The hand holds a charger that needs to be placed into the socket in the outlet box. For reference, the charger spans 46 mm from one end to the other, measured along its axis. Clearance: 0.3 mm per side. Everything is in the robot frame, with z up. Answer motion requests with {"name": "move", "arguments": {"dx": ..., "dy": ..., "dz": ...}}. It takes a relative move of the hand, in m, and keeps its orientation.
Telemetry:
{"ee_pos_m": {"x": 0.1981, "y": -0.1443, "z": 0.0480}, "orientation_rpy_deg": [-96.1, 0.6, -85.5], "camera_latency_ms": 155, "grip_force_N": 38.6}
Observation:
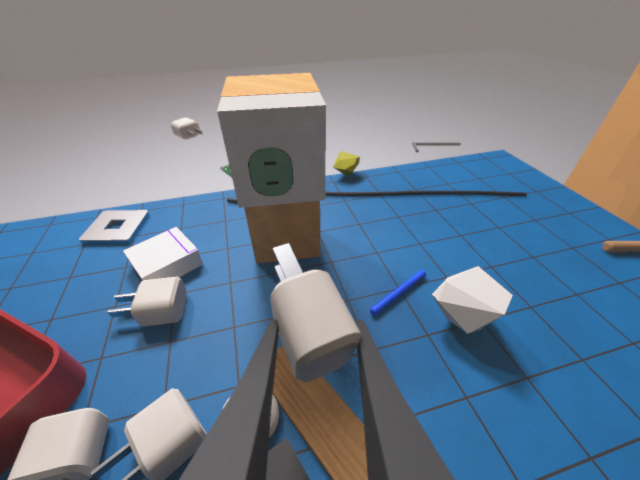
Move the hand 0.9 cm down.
{"name": "move", "arguments": {"dx": 0.0000, "dy": 0.0000, "dz": -0.0090}}
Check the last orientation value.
[-96.1, 0.6, -85.5]
